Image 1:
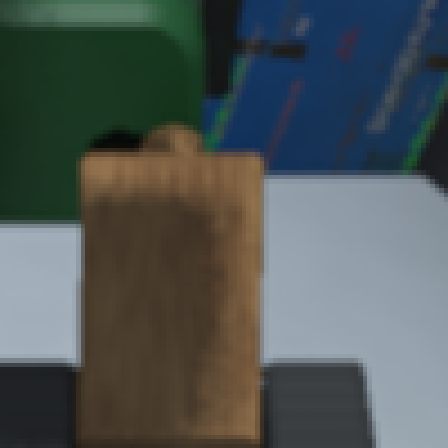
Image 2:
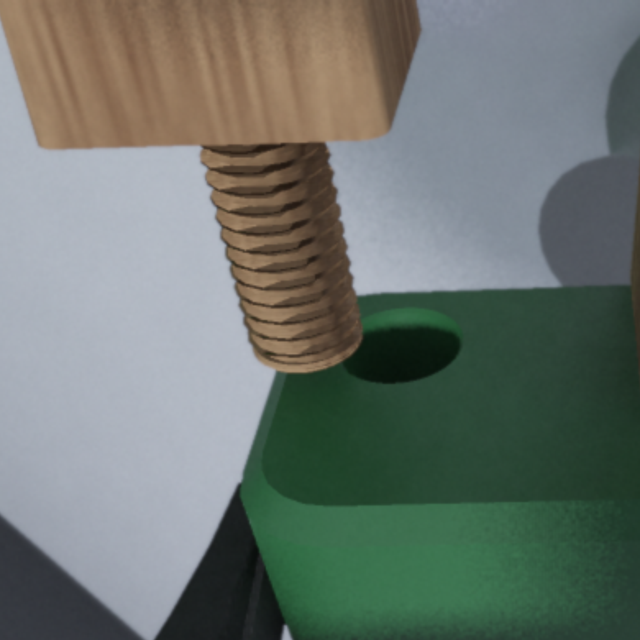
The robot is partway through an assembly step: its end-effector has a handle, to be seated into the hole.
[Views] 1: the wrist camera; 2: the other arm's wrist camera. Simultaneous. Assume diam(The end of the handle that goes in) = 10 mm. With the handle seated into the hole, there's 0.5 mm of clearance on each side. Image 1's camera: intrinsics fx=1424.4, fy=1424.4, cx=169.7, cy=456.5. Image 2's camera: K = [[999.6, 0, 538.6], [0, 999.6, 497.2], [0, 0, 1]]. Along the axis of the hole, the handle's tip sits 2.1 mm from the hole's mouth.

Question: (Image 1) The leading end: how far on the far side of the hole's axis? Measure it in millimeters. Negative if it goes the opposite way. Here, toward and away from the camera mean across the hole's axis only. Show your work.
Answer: Image 1: leading end at (173, 157), hole at (121, 166)
Image 2: leading end at (308, 343), hole at (399, 344)
Let g be the gap along the axis, d the offset away from image 1's camera, and s the offset to the right in image 1
s ≈ 7.5 mm
In image 1 it looks -1.8 mm out along the axis: 0.42 g + 0.91 d - 0.04 s = -1.8
In image 2 it looks 1.3 mm out along the axis: 0.82 g + 0.55 d + 0.14 s = 1.3
Solving: g = 2.0 mm, d = -2.6 mm
Final answer: -2.6

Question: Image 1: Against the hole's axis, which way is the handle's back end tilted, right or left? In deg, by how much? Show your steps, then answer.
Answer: Leading end at (173, 157)
50 mm back along its center line: (171, 353)
If it were straight, that would be at (174, 339)
The difference has a component of 2.8 px left
At about 8.67 px/mm, that's 2.8 / 8.67 = 0.3 mm
Its back end leans asin(0.3 / 50) = 0° that way
Final answer: 0°

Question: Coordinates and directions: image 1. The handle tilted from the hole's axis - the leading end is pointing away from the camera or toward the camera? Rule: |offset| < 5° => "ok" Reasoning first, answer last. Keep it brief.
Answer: Leading end at (173, 157)
50 mm back along its center line: (171, 353)
If it were straight, that would be at (174, 339)
The difference has a component of 14.8 px away from the camera
At about 7.41 px/mm, that's 14.8 / 7.41 = 2.0 mm
Its back end leans asin(2.0 / 50) = 2° that way, so its leading end points toward the camera
Final answer: ok

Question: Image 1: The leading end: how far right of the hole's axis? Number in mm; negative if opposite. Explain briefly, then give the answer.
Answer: Leading end at (173, 157), hole at (121, 166)
Gap along the axis ≈ 2.1 mm
Pushed straight in, it lands at (173, 151)
Its miss has a component of 51.8 px right
Scale that way ≈ 6.9 px/mm
Offset = 51.8 / 6.9 = 7.5 mm
Final answer: 7.5

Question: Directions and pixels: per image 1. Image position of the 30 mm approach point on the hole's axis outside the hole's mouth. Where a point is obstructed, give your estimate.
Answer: (114, 265)

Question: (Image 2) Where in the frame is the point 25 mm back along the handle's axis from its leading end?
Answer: (241, 48)

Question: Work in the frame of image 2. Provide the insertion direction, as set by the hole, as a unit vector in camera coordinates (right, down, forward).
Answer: [0.04, 0.71, 0.70]

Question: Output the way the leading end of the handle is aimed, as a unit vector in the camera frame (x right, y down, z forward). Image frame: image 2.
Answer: [0.04, 0.74, 0.67]

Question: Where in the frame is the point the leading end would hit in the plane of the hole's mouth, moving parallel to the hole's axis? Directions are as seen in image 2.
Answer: (312, 362)

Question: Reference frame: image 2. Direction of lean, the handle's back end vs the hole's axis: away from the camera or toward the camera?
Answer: away

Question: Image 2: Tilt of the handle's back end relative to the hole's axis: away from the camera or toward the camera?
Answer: away

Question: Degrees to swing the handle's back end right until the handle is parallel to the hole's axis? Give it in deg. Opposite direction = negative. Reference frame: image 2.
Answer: -1

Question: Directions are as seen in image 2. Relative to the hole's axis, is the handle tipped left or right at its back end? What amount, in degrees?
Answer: right, 1°
